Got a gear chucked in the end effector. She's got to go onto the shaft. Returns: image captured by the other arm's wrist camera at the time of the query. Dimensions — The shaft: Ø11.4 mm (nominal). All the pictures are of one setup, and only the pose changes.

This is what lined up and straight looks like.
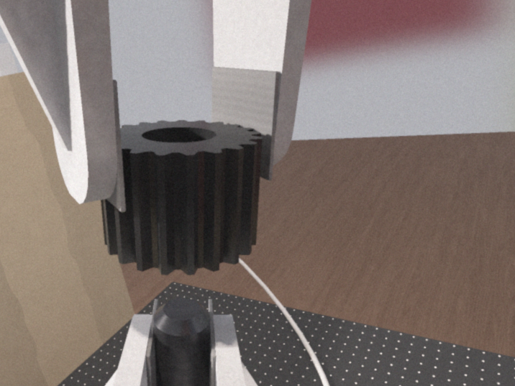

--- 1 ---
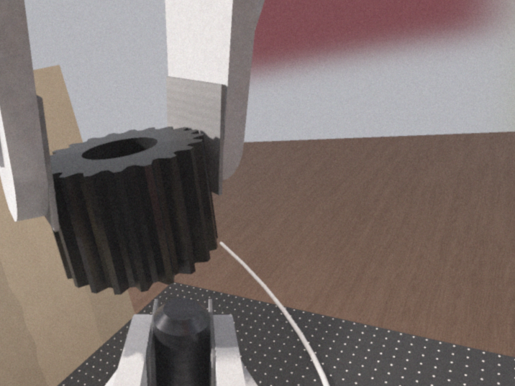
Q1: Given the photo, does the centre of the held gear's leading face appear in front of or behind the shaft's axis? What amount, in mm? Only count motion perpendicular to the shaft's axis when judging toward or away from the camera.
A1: in front, 1.8 mm

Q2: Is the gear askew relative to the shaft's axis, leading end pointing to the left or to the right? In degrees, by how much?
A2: right, 8.2 deg

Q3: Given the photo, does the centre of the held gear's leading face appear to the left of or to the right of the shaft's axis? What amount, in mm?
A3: left, 7.0 mm

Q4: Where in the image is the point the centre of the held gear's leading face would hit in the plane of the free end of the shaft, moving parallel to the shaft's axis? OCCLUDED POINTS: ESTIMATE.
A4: [145, 316]

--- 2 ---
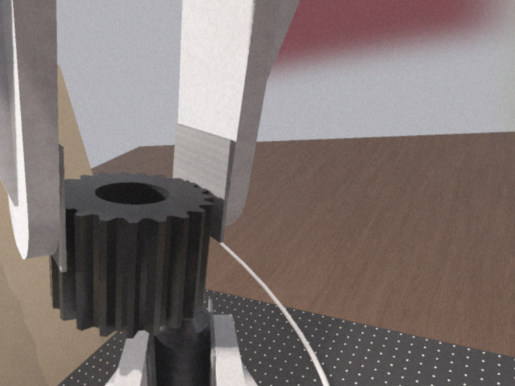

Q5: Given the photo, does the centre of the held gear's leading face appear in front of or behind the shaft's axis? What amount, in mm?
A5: in front, 3.0 mm

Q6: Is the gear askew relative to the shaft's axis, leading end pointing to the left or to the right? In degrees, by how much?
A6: left, 4.7 deg

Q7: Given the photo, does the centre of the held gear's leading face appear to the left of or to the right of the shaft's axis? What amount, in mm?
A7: left, 9.7 mm

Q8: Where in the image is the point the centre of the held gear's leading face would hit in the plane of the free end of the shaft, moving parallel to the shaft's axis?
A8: [132, 321]

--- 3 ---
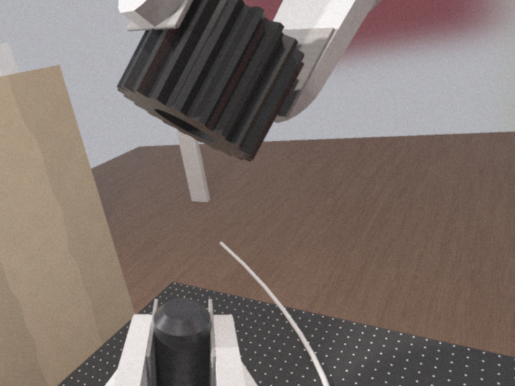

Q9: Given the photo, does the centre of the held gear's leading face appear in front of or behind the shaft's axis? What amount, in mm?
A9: behind, 6.1 mm

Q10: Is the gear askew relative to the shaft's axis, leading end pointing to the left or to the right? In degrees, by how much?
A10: left, 28.6 deg

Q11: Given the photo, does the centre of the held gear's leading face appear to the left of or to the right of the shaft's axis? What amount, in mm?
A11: right, 1.0 mm

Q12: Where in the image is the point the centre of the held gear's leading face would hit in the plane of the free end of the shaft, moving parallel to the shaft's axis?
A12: [186, 291]

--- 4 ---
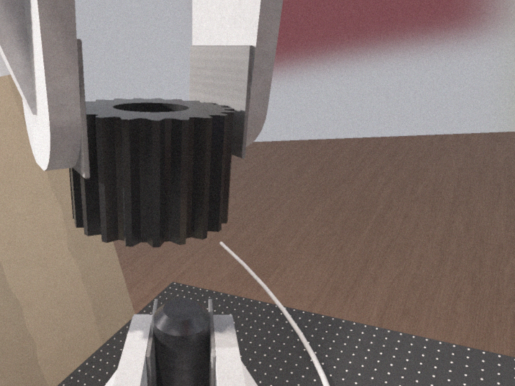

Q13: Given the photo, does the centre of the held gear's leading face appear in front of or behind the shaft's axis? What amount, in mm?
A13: behind, 0.5 mm

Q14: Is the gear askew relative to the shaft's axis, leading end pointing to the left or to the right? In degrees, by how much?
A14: left, 1.9 deg

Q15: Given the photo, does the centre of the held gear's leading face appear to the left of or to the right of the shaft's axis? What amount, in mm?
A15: left, 5.1 mm

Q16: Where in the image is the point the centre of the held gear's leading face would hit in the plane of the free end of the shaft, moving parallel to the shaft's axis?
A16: [155, 308]

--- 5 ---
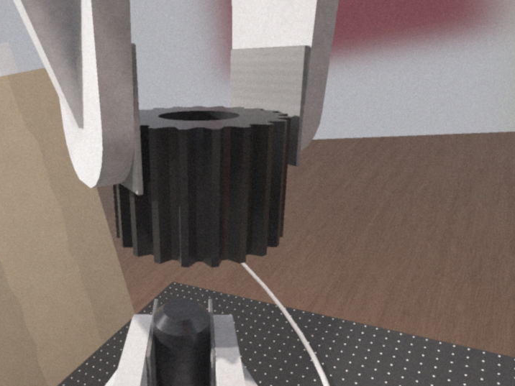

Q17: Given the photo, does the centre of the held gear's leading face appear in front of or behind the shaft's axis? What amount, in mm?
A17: in front, 5.3 mm

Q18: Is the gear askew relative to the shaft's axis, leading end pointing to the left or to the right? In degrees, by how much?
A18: right, 0.2 deg

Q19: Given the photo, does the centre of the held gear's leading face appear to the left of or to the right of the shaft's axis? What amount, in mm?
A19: right, 3.3 mm

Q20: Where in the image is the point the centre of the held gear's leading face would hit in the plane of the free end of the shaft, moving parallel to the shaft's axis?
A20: [199, 325]

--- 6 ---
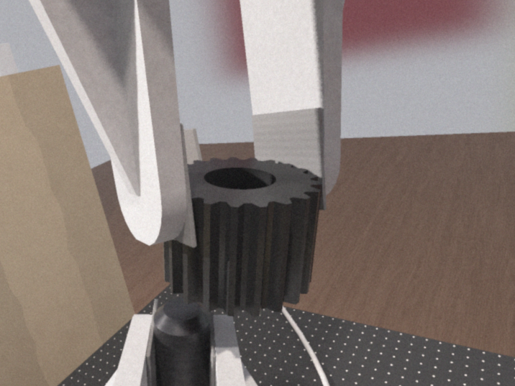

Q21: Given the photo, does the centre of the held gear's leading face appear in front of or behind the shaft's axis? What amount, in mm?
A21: behind, 0.6 mm

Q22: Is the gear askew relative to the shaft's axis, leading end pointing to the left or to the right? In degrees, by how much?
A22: 0.0 deg

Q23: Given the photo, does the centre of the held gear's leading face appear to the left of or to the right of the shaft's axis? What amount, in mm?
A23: right, 10.3 mm

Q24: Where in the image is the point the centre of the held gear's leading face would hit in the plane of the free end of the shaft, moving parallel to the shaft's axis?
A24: [234, 308]

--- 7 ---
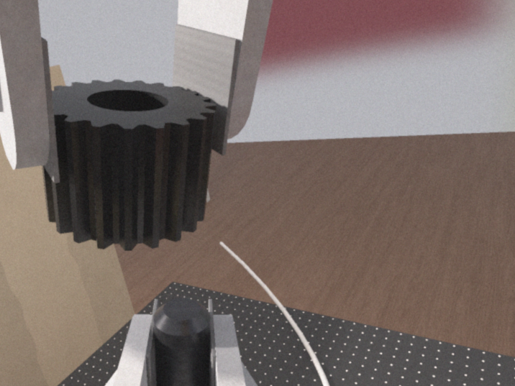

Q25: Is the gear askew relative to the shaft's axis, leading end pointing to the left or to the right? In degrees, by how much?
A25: left, 3.8 deg

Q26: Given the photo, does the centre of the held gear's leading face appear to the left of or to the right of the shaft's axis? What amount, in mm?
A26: left, 9.2 mm

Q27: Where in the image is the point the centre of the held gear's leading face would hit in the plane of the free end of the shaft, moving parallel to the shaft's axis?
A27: [135, 310]
